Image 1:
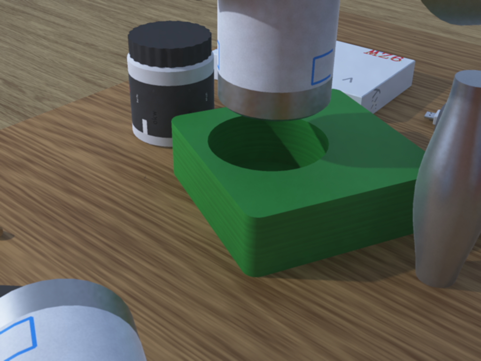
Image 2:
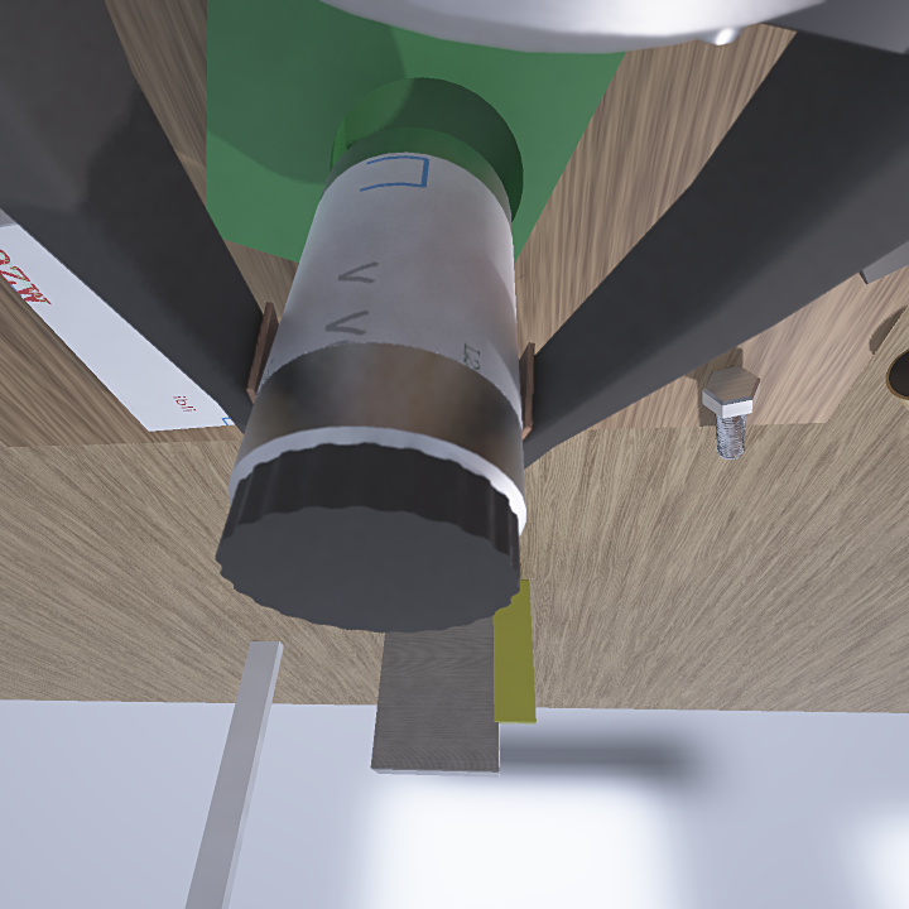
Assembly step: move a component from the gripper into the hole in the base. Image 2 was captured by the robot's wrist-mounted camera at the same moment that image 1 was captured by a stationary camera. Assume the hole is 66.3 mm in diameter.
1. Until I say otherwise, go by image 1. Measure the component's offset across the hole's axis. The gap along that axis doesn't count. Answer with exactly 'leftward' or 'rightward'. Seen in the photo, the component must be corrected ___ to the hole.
leftward
